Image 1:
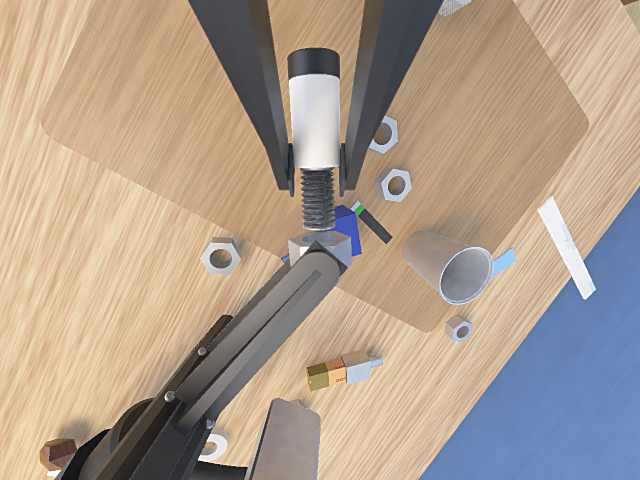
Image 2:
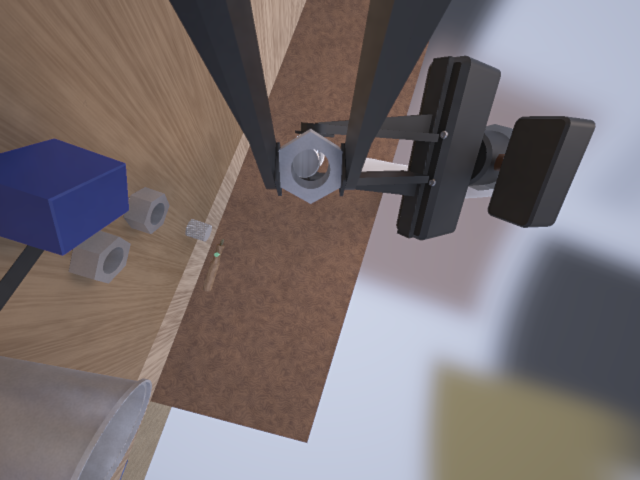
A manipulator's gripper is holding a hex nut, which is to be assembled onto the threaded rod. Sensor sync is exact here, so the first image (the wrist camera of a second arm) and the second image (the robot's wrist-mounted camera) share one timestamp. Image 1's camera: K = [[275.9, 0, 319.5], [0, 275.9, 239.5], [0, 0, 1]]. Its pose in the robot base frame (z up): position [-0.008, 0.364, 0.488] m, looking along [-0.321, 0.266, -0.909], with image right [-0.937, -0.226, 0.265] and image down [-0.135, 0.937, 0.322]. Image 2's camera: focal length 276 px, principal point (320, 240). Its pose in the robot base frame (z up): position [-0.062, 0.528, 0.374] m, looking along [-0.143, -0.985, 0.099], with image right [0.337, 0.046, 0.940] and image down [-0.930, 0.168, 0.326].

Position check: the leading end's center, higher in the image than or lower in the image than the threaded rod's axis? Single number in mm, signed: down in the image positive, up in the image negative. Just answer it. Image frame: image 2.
0.1
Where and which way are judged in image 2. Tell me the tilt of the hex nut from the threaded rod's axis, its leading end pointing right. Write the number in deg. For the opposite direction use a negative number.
-2
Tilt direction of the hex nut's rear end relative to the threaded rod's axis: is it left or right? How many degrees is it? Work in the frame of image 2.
right, 2°
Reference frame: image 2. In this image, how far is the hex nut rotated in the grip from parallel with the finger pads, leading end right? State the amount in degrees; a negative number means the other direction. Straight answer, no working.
0
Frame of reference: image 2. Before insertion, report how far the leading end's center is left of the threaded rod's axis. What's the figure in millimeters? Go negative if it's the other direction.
-3.5
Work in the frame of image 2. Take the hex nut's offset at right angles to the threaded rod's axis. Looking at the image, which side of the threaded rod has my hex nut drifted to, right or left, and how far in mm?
Right, 3.5 mm
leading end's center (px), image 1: (319, 237)
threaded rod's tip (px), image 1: (319, 226)
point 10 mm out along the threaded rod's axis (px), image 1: (319, 246)
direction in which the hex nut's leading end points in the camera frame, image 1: [-0.06, -0.96, -0.27]
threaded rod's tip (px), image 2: (303, 161)
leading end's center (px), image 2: (310, 163)
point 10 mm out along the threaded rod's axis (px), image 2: (302, 165)
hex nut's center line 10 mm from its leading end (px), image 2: (310, 167)
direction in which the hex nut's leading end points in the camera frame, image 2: [-0.03, -0.44, 0.90]
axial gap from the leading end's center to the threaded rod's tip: 4.5 mm
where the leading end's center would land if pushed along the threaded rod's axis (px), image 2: (311, 161)
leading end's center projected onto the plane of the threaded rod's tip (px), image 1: (318, 228)
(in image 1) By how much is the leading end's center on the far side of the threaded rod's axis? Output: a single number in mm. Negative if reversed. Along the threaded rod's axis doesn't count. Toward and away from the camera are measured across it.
-3.5
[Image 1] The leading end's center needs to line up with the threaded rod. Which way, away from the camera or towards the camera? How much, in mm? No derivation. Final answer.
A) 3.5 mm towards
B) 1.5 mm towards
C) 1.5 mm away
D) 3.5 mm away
D
